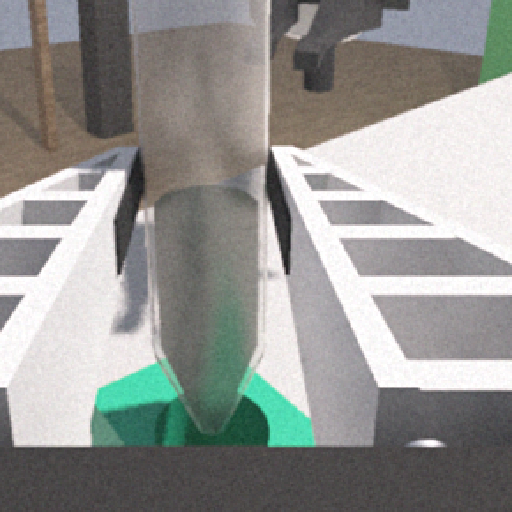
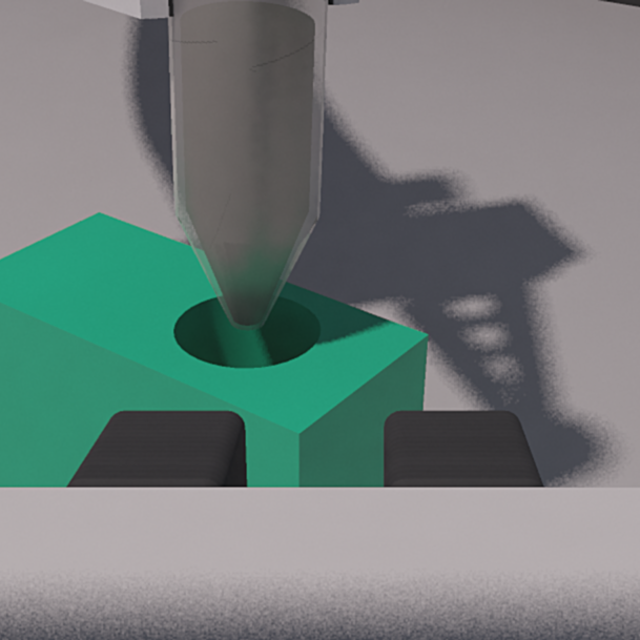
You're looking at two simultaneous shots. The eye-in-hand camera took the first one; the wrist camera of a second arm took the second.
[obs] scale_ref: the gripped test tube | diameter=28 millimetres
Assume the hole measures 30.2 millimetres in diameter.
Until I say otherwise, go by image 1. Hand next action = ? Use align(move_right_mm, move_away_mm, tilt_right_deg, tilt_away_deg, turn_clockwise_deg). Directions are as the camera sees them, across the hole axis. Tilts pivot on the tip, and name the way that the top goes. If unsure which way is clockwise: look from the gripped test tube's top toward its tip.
align(0.1, 0.4, 1, -1, 0)
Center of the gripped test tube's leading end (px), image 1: (211, 425)
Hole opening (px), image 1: (212, 428)
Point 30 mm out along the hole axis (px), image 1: (212, 330)
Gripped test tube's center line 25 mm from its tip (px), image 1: (209, 342)
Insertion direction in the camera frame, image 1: [0.00, 0.95, 0.32]
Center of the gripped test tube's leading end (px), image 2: (247, 321)
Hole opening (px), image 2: (247, 328)
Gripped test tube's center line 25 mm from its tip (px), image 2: (247, 210)
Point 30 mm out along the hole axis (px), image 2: (244, 194)
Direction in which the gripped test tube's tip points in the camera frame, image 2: [-0.06, 0.82, 0.57]
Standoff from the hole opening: 2 mm
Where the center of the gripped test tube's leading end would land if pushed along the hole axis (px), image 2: (247, 327)
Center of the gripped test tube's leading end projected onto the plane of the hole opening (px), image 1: (211, 429)
